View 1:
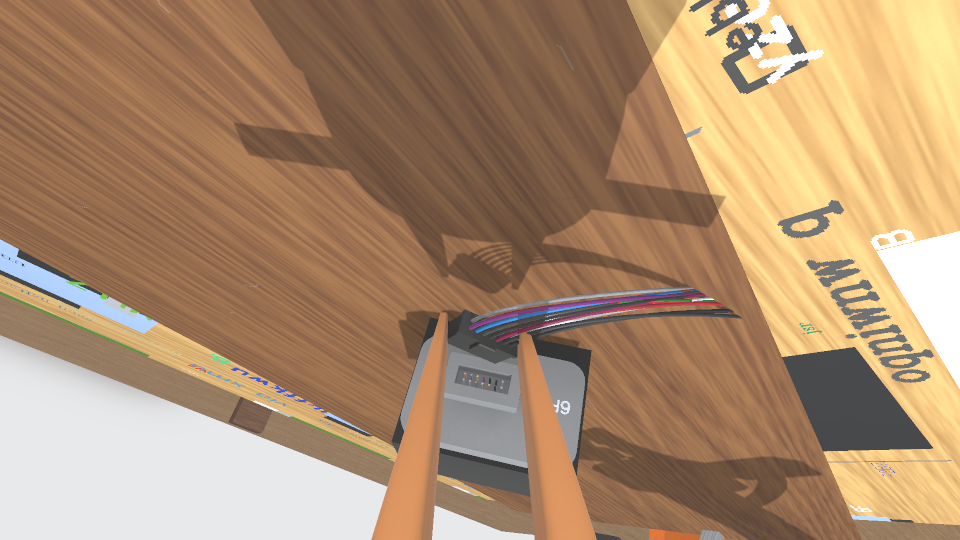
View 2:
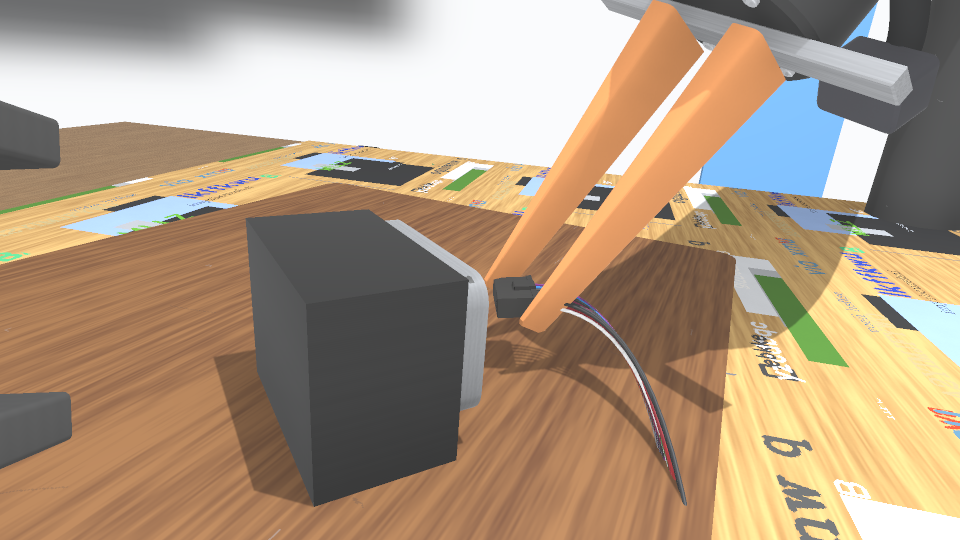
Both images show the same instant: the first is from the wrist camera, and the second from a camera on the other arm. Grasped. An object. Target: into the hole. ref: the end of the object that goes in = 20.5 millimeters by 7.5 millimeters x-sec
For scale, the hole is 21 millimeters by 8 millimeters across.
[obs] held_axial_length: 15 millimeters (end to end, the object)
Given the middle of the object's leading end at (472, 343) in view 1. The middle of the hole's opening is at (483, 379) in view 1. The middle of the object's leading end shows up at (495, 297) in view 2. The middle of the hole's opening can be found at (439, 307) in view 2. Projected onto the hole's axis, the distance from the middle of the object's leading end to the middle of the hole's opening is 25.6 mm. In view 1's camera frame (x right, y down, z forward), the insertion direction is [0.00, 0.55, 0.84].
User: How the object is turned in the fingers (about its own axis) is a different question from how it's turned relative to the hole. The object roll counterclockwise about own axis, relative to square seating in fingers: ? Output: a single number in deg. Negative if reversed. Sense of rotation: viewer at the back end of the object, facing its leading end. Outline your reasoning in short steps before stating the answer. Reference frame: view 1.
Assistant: Across its leading end, its midline runs from (446, 331) to (497, 354)
Square in the fingers, that would run from (444, 340) to (498, 346)
So it's rolled about 17° clockwise
Answer: -17
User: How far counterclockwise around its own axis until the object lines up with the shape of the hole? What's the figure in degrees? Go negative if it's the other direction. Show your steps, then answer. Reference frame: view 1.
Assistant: Across its leading end, its midline runs from (446, 331) to (497, 354)
Matched to the hole, that would run from (446, 332) to (497, 353)
So it's rolled about 1° clockwise
Answer: 1
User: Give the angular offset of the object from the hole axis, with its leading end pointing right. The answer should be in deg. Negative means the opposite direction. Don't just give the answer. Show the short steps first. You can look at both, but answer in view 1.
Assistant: Leading end at (472, 343)
10 mm back along its center line: (484, 336)
If it were straight, that would be at (471, 330)
The difference has a component of 13.1 px right
At about 3.01 px/mm, that's 13.1 / 3.01 = 4.4 mm
Its back end leans asin(4.4 / 10) = 26° that way, so its leading end points left
Answer: -26
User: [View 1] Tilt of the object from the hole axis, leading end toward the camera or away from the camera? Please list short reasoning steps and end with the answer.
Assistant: Leading end at (472, 343)
10 mm back along its center line: (484, 336)
If it were straight, that would be at (471, 330)
The difference has a component of 5.0 px toward the camera
At about 2.72 px/mm, that's 5.0 / 2.72 = 1.8 mm
Its back end leans asin(1.8 / 10) = 10° that way, so its leading end points away from the camera
Answer: away
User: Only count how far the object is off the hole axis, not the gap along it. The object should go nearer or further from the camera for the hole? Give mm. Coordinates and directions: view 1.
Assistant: Nearer, 3.1 mm.
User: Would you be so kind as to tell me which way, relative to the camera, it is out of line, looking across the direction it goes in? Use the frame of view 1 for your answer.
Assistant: Away from the camera
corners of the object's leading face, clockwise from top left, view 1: (449, 321), (499, 344), (494, 364), (443, 341)
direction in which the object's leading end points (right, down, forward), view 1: [-0.44, 0.33, 0.84]
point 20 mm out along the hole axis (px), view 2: (489, 298)
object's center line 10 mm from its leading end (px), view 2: (521, 296)
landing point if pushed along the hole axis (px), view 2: (432, 307)
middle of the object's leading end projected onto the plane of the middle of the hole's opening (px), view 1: (472, 371)
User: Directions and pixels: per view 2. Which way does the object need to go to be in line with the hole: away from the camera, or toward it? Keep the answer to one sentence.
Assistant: It needs to go toward the camera.
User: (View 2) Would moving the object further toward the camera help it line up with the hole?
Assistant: Yes
